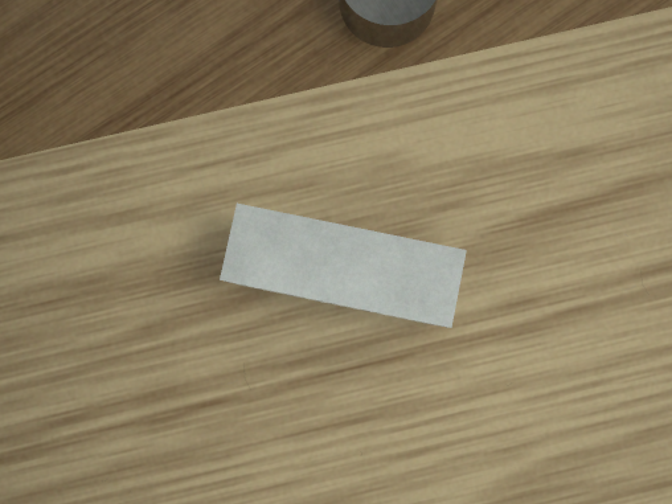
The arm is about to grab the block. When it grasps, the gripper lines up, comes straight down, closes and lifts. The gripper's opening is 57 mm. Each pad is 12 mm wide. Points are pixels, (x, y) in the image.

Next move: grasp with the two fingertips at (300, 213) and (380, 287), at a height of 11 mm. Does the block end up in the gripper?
No
